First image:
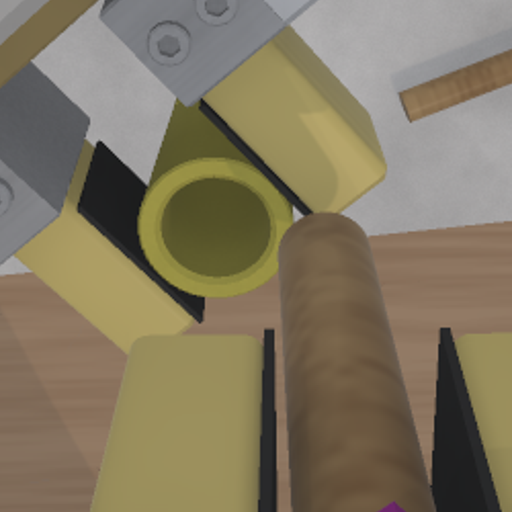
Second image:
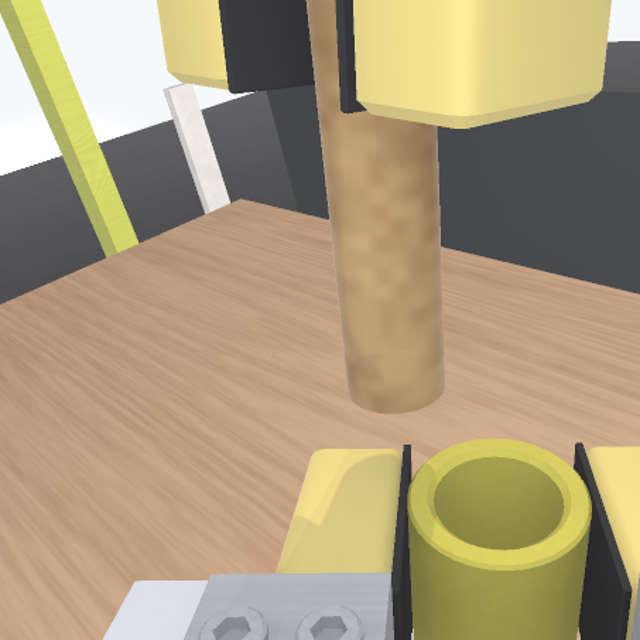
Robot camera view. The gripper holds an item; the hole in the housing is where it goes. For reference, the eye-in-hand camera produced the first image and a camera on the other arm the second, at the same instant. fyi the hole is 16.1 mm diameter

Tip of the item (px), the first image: (324, 254)
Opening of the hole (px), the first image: (215, 230)
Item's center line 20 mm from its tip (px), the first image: (336, 336)
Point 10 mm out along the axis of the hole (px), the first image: (210, 263)
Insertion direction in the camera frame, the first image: [0.02, -0.34, 0.94]
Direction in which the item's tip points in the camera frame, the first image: [-0.01, -0.35, 0.94]
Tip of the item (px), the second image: (396, 385)
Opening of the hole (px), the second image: (498, 494)
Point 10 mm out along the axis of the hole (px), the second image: (501, 428)
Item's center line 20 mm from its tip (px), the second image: (386, 238)
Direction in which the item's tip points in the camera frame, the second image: [0.03, 0.90, 0.43]
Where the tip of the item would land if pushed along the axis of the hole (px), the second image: (399, 449)
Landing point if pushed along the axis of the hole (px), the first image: (321, 221)

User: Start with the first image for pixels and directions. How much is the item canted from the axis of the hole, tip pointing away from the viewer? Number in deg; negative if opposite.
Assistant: 0

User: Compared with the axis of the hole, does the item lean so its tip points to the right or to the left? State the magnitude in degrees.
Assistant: Left, 2°

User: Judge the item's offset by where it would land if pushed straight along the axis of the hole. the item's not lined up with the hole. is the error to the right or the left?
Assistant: to the right

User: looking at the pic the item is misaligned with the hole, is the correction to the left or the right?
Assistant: to the left

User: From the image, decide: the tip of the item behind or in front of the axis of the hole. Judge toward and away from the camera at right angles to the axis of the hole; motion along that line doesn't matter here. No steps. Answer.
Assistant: In front

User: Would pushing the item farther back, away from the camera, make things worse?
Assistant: No
